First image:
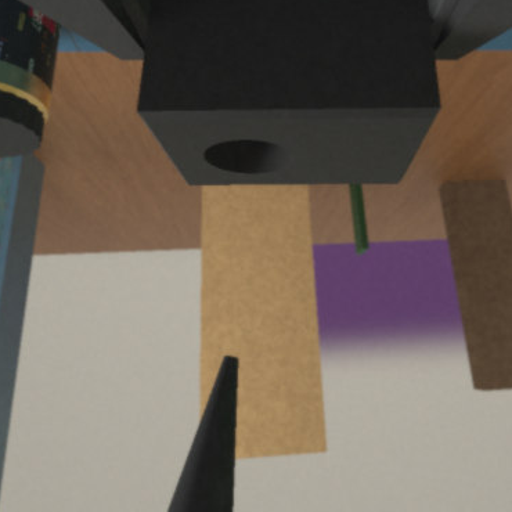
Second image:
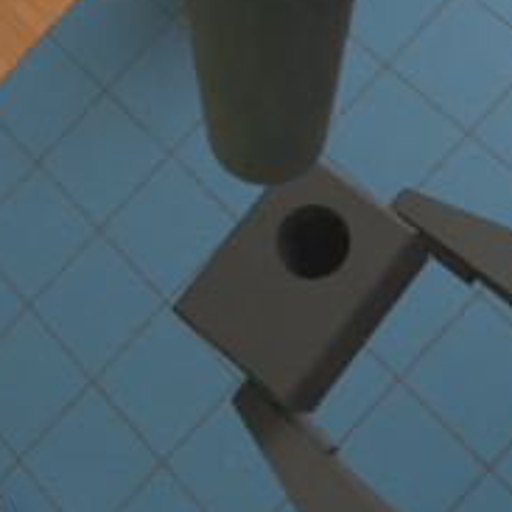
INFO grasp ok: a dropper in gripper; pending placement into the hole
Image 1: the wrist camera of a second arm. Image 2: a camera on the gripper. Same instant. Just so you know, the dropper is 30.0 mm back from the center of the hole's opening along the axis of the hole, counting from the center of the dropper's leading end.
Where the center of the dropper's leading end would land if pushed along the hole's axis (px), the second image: (300, 218)
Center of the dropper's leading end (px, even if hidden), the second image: (266, 178)
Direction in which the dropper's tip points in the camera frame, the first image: [0.14, -0.84, 0.51]
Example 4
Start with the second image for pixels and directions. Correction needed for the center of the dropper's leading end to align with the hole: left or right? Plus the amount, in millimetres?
Right, 2.3 mm
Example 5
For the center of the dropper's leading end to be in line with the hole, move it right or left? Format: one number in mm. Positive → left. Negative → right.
-2.3
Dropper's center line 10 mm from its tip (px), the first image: (216, 433)
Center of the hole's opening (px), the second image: (312, 241)
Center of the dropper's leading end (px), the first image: (231, 357)
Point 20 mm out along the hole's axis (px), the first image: (244, 284)
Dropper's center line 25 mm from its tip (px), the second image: (267, 132)
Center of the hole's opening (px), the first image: (248, 158)
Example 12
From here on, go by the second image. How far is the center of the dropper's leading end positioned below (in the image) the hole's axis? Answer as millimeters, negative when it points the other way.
-4.6
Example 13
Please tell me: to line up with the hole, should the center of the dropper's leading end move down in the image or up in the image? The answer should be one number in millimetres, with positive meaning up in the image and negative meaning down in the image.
-4.6
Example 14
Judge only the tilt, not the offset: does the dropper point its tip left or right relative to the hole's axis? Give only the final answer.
Left
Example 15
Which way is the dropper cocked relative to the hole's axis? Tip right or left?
Left
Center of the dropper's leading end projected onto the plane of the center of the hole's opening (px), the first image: (239, 168)
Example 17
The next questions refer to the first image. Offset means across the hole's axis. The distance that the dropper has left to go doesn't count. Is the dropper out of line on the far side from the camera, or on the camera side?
On the far side from the camera, 5.0 mm.
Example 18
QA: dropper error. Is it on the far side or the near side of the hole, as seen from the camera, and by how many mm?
Far side, 5.0 mm
